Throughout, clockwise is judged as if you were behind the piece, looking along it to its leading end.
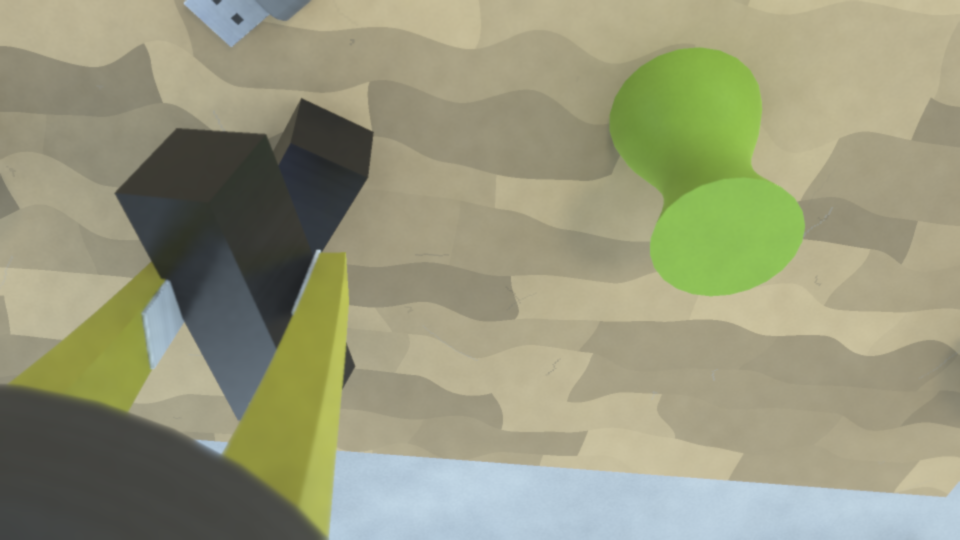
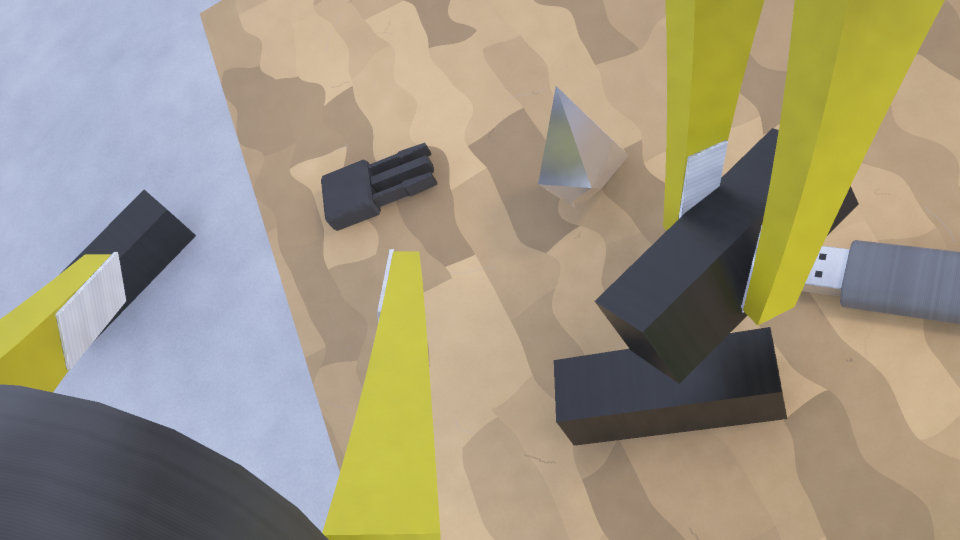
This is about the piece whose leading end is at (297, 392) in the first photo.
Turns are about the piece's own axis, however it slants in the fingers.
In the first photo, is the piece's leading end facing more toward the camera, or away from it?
away
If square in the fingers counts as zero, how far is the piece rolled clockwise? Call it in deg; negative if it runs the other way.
21
